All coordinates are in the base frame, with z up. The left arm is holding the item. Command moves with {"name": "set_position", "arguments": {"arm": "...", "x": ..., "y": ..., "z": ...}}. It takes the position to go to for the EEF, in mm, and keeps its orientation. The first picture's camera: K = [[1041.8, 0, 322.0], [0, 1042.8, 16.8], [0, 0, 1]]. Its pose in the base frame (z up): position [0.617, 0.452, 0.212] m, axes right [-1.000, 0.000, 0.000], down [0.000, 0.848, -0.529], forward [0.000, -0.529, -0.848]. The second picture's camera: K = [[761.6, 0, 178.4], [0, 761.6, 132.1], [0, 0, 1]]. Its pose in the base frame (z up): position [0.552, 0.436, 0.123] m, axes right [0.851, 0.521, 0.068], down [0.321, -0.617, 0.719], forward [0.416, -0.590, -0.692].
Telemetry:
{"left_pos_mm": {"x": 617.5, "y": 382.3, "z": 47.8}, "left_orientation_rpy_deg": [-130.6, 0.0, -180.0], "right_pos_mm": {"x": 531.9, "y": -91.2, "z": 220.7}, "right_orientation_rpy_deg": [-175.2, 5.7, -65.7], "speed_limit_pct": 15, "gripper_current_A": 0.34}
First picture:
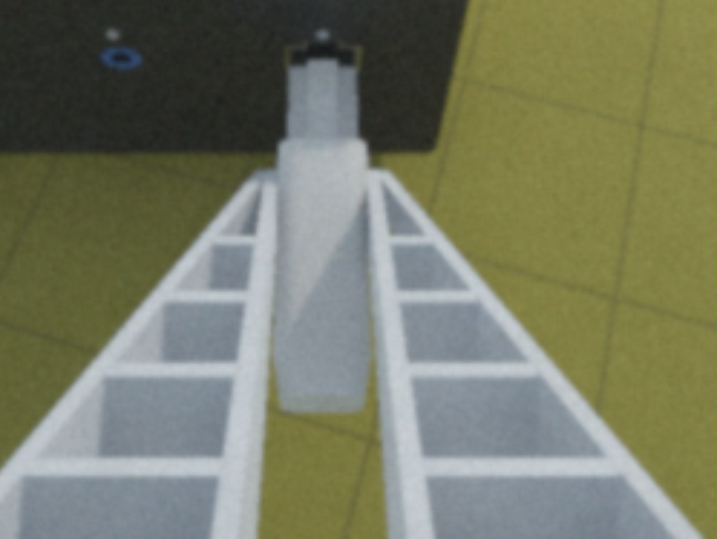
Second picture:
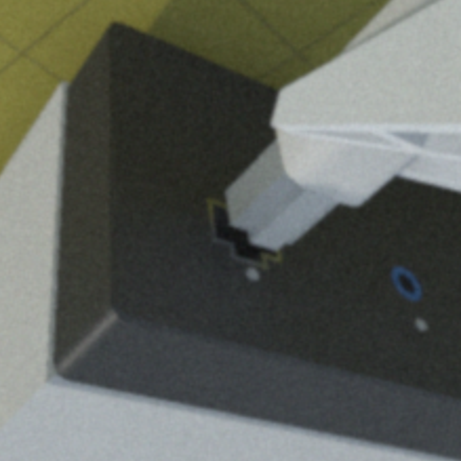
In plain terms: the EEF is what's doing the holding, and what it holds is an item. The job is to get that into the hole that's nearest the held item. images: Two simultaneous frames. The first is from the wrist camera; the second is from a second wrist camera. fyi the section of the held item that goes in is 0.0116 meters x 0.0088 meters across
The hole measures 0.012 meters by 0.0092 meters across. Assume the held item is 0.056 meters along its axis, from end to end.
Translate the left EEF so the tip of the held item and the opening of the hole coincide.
{"name": "set_position", "arguments": {"arm": "left", "x": 617.5, "y": 378.7, "z": 47.7}}
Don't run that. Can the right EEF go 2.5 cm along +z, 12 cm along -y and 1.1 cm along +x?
{"name": "set_position", "arguments": {"arm": "right", "x": 542.9, "y": -211.2, "z": 245.7}}
